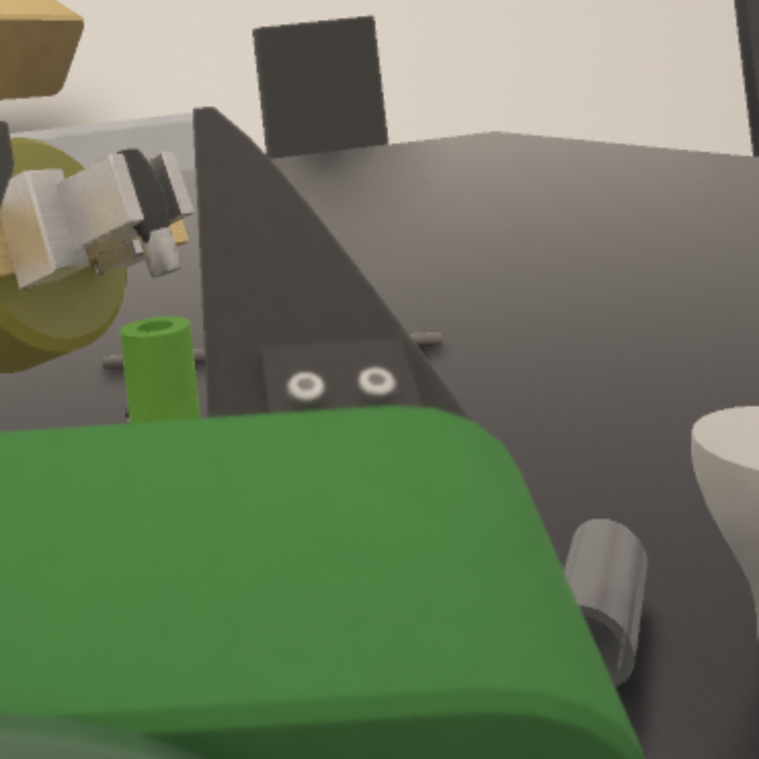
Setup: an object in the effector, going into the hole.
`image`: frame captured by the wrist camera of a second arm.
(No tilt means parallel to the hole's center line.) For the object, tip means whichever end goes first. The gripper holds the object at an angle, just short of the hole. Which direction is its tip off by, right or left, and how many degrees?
Right, 11 degrees

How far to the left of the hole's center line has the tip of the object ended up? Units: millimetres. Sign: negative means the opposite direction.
-5.6

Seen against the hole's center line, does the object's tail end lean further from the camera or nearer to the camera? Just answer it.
Further

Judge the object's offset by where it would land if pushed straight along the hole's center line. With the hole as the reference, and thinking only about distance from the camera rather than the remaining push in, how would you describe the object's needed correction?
Closer to the camera

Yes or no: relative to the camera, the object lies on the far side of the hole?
Yes

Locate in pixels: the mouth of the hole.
(155, 326)

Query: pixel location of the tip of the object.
(167, 272)

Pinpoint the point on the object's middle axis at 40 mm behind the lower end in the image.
(129, 154)

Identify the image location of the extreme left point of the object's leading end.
(152, 277)

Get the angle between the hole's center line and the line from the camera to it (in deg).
75°

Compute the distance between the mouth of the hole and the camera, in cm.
29.2 cm

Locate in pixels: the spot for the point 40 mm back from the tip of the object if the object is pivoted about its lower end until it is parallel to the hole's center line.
(153, 146)

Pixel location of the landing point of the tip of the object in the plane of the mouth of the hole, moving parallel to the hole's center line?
(172, 315)
